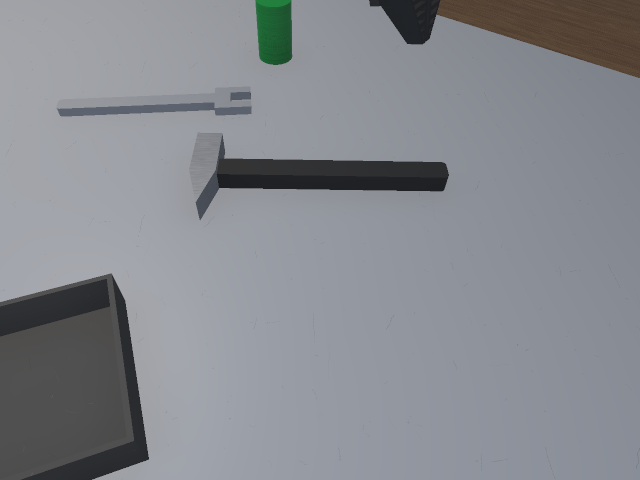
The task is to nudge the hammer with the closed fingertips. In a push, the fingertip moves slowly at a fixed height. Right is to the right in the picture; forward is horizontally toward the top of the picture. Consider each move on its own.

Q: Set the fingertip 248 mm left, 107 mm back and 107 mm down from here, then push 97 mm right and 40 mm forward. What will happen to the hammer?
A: It slides, and turns counterclockwise by about 55° (seen from above).

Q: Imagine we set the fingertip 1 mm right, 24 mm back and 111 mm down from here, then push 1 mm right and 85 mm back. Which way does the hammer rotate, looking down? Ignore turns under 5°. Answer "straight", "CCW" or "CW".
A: CW

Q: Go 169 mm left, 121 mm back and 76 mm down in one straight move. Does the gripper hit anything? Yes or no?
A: No

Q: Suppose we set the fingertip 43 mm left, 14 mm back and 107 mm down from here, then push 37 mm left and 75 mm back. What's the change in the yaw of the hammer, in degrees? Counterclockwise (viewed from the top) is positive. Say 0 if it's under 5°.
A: -24

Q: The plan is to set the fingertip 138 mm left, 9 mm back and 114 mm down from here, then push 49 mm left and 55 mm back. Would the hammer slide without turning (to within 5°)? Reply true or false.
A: false
